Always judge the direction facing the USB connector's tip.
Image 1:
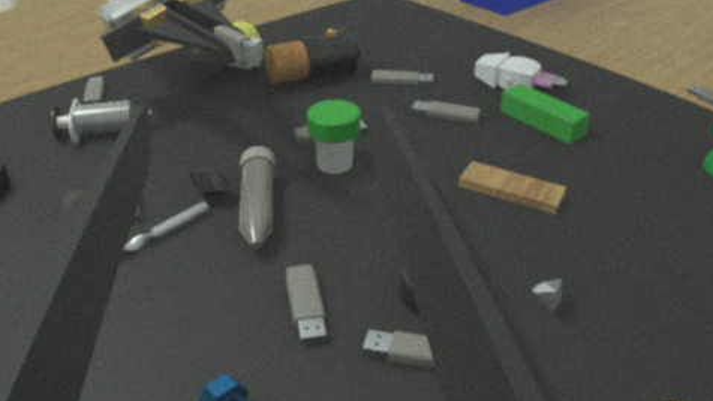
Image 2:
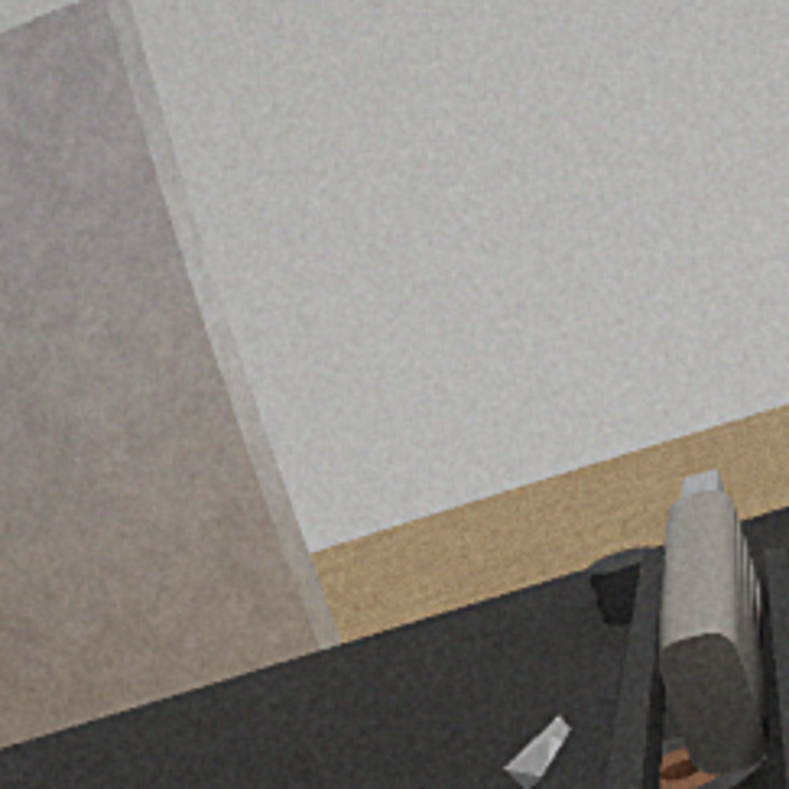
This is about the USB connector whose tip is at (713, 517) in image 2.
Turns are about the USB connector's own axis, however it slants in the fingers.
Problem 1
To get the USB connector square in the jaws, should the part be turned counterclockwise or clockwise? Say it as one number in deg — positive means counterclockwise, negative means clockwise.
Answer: 17
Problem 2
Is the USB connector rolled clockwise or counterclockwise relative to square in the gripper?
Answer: Clockwise
